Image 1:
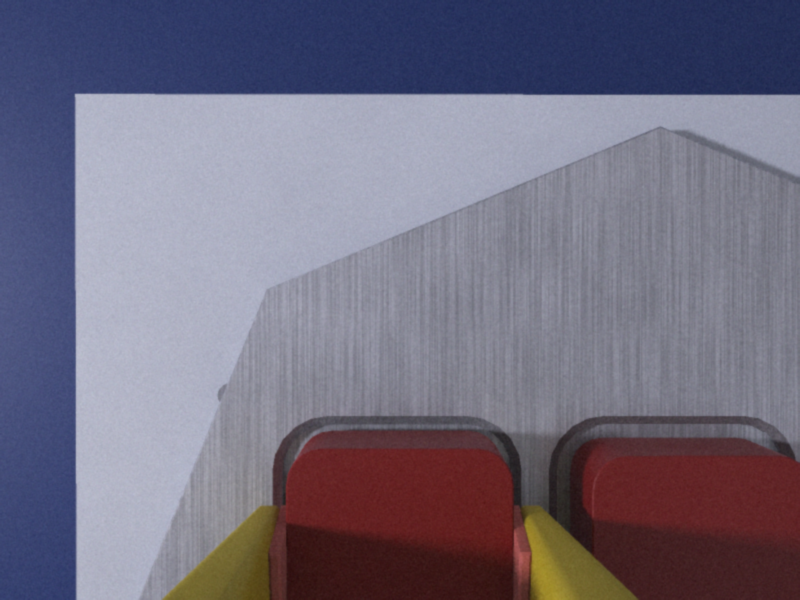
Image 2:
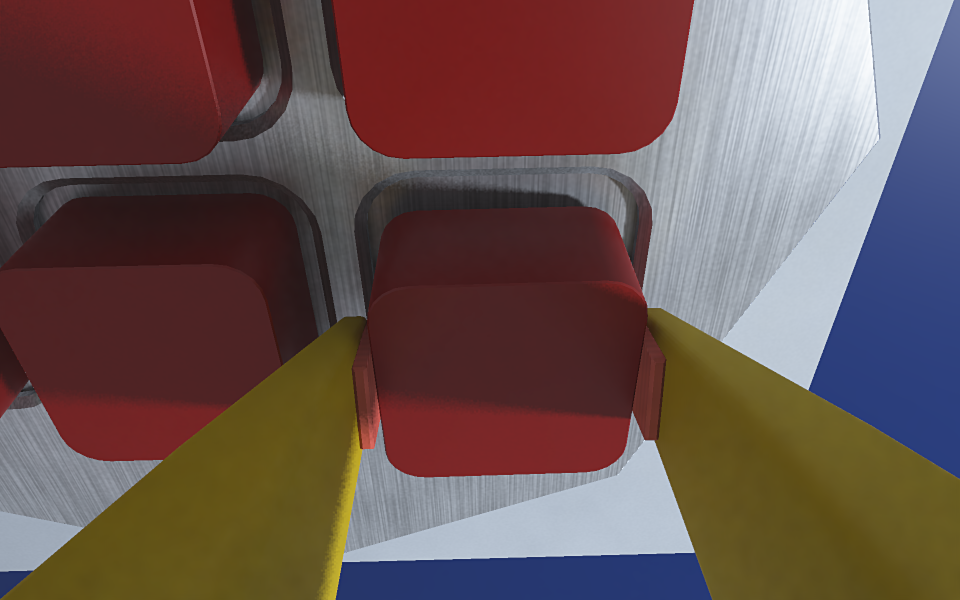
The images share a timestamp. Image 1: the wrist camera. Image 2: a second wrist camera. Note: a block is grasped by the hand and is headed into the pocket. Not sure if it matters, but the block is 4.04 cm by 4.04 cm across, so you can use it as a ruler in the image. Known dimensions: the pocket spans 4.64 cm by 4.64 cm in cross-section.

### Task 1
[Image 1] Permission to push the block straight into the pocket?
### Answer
Yes. It's lined up and straight, so push it straight in.
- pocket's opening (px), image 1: (397, 540)
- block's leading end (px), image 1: (399, 531)
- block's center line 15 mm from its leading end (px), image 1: (399, 551)
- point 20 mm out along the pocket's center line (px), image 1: (397, 569)
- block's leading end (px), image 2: (499, 306)
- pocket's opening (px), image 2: (503, 296)
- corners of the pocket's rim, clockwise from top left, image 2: (358, 182), (648, 176), (617, 387), (386, 393)
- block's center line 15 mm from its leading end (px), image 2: (504, 361)
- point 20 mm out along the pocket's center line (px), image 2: (509, 371)
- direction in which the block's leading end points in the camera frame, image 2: [-0.03, -0.59, 0.81]
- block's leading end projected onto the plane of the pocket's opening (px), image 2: (499, 305)
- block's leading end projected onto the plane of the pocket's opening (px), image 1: (399, 530)

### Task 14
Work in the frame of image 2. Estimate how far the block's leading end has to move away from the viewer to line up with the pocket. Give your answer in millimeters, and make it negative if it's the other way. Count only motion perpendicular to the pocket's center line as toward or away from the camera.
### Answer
-2.0

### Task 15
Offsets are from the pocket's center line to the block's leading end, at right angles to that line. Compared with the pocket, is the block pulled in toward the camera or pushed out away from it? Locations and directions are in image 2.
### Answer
Pushed out
